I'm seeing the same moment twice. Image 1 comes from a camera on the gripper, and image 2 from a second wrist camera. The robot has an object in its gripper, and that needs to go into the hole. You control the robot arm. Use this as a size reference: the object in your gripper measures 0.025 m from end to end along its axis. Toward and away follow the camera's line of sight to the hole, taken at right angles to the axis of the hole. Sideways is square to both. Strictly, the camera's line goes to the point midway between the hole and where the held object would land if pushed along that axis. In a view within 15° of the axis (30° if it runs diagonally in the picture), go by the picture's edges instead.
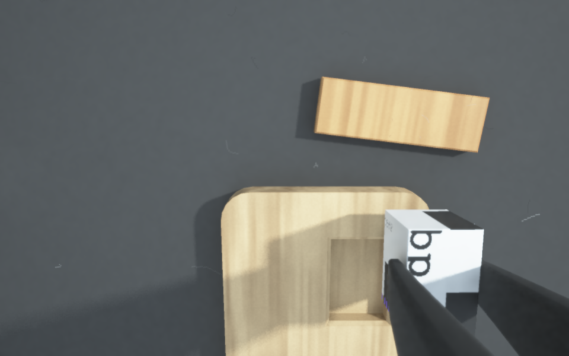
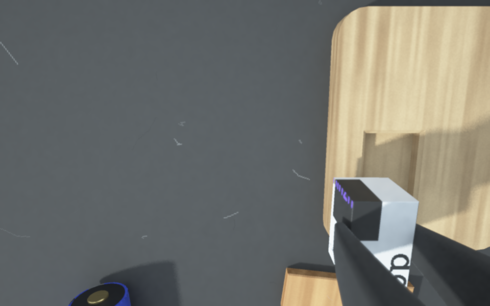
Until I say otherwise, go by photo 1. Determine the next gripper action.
Tilt the object's tail end 2.0 deg left and 2.4 deg to the far side, pivoting on its leading end. Shift the object 22.4 mm left and 4.6 mm to the far side. Then push it straight in.
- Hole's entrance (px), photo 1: (360, 282)
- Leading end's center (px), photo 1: (413, 254)
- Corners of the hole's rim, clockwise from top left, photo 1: (331, 240), (392, 240), (387, 322), (329, 322)
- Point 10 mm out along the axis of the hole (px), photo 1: (365, 295)
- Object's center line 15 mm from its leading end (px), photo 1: (429, 271)
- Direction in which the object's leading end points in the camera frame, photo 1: [-0.01, -0.14, 0.99]
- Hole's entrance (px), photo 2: (390, 173)
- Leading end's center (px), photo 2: (357, 215)
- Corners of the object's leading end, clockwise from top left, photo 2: (333, 177), (387, 177), (379, 251), (328, 251)
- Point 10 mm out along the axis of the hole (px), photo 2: (401, 179)
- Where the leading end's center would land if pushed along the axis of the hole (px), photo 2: (349, 207)
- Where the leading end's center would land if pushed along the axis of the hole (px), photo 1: (405, 245)

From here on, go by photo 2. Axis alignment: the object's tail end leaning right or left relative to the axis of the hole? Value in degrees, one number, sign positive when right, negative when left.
-0.5
